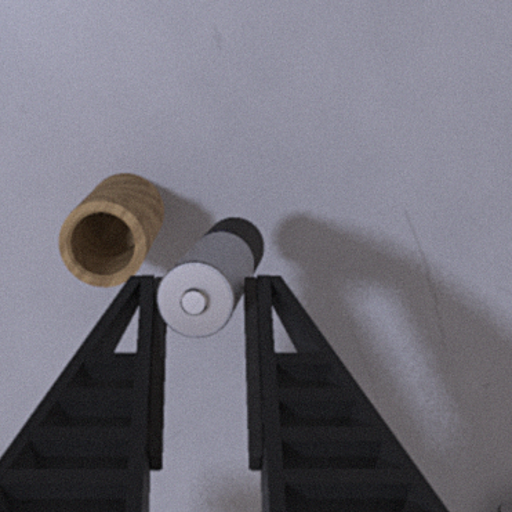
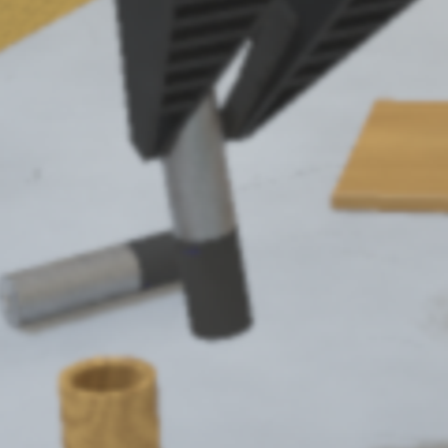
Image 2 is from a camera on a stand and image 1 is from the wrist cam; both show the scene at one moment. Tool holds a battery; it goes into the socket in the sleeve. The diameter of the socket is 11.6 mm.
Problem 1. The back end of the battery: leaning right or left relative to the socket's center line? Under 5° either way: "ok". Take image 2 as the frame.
Left

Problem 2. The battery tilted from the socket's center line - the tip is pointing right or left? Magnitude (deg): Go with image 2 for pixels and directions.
6.0° right

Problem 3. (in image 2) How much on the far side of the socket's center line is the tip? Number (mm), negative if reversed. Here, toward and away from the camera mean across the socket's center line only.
14
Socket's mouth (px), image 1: x=102, y=244
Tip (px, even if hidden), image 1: x=234, y=246
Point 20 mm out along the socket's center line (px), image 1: x=80, y=274
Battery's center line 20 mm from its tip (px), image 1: x=219, y=267
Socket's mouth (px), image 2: x=107, y=375
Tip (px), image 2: x=222, y=329
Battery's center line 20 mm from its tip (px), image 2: x=203, y=215
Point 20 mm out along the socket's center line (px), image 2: x=99, y=258
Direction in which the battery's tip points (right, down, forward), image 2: [0.13, 0.93, 0.35]
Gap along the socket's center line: 1 mm
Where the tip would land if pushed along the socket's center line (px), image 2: x=222, y=332
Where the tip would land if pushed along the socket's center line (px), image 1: x=235, y=245
